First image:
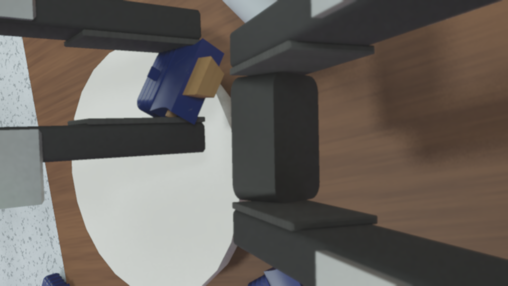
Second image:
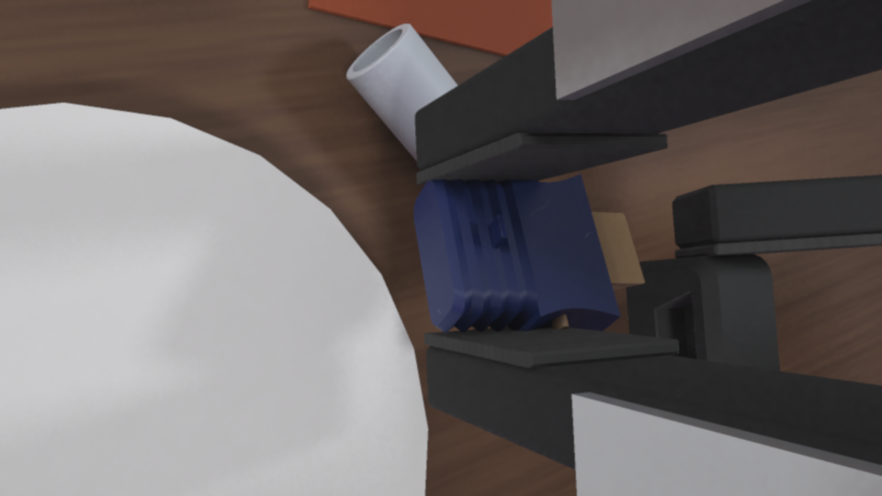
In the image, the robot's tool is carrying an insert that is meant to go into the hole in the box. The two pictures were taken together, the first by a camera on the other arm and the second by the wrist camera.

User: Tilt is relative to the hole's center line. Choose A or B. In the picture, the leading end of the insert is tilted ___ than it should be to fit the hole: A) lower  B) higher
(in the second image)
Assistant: A
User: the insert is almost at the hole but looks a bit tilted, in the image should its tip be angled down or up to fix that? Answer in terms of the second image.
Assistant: its tip should be angled up.
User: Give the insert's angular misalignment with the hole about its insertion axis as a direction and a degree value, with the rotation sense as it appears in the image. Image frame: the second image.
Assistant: anticlockwise 25 deg
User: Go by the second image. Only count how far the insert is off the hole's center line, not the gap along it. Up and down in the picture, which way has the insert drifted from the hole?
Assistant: Up
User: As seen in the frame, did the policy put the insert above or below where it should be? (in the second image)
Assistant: Above
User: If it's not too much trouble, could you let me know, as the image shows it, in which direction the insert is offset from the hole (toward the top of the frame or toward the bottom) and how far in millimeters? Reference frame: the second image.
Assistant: Toward the top of the frame, 14.0 mm
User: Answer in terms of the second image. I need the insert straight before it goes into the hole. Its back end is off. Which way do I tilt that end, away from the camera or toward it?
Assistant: Toward the camera.
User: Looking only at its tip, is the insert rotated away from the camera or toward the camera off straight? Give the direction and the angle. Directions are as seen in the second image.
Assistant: Toward the camera, 11°
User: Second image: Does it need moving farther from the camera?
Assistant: Yes.
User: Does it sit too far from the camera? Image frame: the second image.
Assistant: No.
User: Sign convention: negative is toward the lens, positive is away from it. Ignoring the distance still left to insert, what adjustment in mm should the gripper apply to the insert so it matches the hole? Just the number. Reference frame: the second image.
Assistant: 2.0
